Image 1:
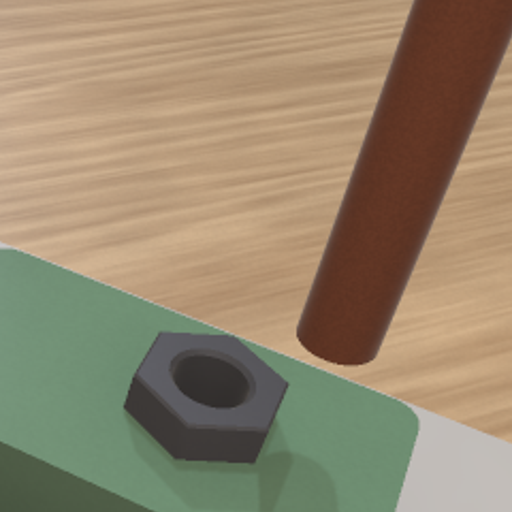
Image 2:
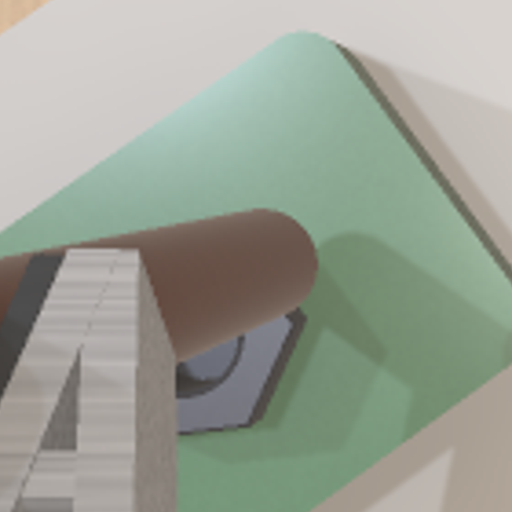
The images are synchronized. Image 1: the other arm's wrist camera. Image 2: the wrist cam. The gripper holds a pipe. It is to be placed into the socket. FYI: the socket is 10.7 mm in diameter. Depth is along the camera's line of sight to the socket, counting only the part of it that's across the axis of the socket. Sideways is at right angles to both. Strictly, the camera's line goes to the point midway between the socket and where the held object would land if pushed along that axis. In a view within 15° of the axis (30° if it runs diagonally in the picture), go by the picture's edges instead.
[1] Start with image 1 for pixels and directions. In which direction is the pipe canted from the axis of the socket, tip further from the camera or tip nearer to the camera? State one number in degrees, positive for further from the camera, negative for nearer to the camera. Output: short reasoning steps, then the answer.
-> If it were straight, the pipe would be seen about 54° from end-on
It's seen about 54° from end-on
Its back end leans 54 - 54 = 0°
So: 0
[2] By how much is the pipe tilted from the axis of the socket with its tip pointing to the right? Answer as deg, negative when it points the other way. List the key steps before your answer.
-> Tip at x=337, y=339
30 mm back along its center line: x=417, y=133
If it were straight, that would be at x=431, y=137
The difference has a component of 14.9 px to the left
At about 9.68 px/mm, that's 14.9 / 9.68 = 1.5 mm
Its back end leans asin(1.5 / 30) = 3° that way, so its tip points to the right
So: 3
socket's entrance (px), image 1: x=212, y=377
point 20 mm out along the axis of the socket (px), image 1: x=256, y=264
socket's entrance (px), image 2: x=180, y=337
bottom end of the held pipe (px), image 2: x=260, y=264
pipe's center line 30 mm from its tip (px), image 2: x=170, y=293
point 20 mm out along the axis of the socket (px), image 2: x=128, y=355
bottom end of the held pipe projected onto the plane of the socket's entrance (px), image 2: x=286, y=258
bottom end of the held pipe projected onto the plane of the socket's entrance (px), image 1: x=302, y=413
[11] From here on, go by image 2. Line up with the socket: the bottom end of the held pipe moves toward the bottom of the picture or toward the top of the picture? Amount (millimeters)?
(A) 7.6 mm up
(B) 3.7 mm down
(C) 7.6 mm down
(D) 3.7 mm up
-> C
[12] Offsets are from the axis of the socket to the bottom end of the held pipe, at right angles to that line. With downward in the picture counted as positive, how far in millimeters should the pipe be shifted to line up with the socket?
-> +7.6 mm
